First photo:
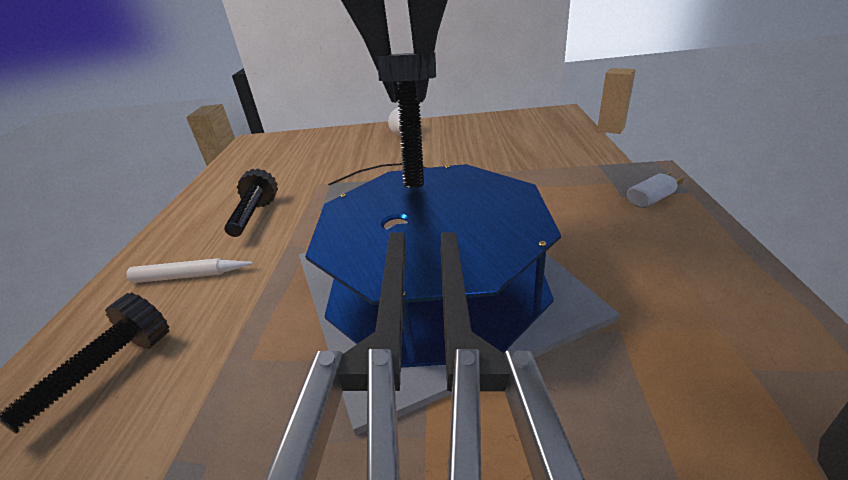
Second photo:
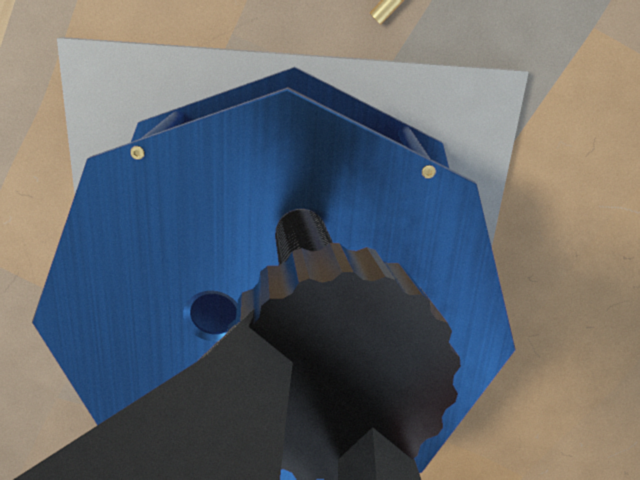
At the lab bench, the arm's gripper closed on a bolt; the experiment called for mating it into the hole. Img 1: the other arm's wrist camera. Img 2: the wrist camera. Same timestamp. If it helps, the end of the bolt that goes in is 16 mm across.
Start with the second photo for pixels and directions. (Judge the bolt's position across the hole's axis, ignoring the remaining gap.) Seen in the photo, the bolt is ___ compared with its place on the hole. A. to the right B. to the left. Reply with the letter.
A
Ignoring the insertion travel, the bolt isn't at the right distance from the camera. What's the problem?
It's too close to the camera.
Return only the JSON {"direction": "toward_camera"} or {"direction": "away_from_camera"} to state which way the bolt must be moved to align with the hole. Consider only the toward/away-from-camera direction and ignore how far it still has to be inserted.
{"direction": "away_from_camera"}
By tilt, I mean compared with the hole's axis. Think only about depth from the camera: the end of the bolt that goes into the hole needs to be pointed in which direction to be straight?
Toward the camera
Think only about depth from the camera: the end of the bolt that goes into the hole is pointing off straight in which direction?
Away from the camera
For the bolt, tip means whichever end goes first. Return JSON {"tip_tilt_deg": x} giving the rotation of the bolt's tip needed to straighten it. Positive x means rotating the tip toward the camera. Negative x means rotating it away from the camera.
{"tip_tilt_deg": 8}
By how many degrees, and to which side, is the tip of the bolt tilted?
5° to the left
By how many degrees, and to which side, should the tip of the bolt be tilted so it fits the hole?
5° to the right
